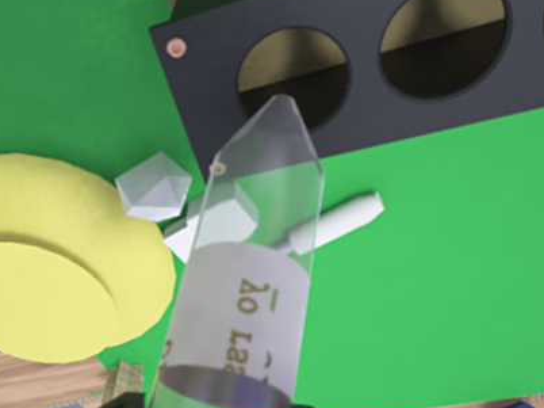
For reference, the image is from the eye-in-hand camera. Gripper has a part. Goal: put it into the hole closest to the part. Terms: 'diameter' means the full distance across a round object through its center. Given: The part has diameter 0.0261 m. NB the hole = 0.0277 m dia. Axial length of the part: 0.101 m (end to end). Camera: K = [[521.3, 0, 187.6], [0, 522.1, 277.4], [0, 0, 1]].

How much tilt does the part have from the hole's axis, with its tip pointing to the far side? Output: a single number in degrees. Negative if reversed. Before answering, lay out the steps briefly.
Tip at [282, 104]
50 mm back along its center line: [247, 273]
If it were straight, that would be at [292, 229]
The difference has a component of 48.4 px to the far side
At about 3.74 px/mm, that's 48.4 / 3.74 = 12.9 mm
Its rear end leans asin(12.9 / 50) = 15° that way, so its tip points to the near side
=> -15
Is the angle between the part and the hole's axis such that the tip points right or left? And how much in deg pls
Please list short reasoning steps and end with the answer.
Tip at [282, 104]
50 mm back along its center line: [247, 273]
If it were straight, that would be at [292, 229]
The difference has a component of 52.5 px left
At about 5.05 px/mm, that's 52.5 / 5.05 = 10.4 mm
Its rear end leans asin(10.4 / 50) = 12° that way, so its tip points right
=> 12° right
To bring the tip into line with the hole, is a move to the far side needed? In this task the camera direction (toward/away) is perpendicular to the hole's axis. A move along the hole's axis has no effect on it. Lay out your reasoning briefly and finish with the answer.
Tip at [282, 104], hole at [292, 86]
Gap along the axis ≈ 2.9 mm
Pushed straight in, it lands at [281, 99]
Its miss has a component of 10.7 px to the far side
Scale that way ≈ 3.7 px/mm
Offset = 10.7 / 3.7 = 2.9 mm
=> No
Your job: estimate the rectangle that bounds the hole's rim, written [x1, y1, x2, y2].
[238, 29, 348, 135]
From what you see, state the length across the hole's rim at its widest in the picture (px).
114
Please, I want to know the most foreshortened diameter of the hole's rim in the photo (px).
102
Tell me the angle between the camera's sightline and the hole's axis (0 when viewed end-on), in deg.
25
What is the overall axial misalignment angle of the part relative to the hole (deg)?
19
